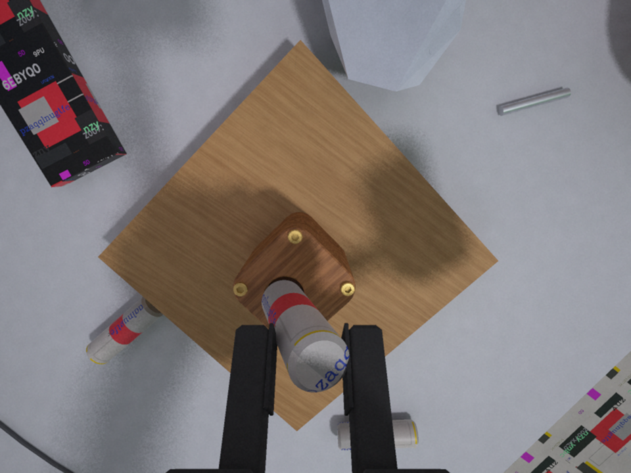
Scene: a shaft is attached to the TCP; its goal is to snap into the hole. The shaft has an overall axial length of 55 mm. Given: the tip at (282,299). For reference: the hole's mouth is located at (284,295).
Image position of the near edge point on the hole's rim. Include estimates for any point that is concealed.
(288,277)
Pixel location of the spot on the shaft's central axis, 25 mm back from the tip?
(295,322)
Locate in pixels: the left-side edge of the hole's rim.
(265,291)
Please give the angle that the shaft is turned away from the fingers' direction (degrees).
50
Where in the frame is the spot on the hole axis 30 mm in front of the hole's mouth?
(278,326)
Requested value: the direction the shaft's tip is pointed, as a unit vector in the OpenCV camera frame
[-0.27, -0.14, 0.95]
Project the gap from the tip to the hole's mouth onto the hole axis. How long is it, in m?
0.0121 m
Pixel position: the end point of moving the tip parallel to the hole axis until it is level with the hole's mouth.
(284,288)
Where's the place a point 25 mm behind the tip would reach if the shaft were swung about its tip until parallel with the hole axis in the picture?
(275,327)
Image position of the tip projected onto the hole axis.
(282,306)
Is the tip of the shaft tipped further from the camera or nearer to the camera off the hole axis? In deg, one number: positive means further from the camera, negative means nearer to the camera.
7
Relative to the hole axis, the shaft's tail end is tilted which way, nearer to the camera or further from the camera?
Nearer
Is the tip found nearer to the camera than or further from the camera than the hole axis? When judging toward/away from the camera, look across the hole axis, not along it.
Nearer
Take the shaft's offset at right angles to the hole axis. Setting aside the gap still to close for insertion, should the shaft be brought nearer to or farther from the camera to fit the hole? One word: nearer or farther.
farther
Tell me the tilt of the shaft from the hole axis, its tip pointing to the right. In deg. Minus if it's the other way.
-15
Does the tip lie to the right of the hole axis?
No
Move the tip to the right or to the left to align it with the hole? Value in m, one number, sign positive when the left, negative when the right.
-0.0009
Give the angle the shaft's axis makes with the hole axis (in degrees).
16
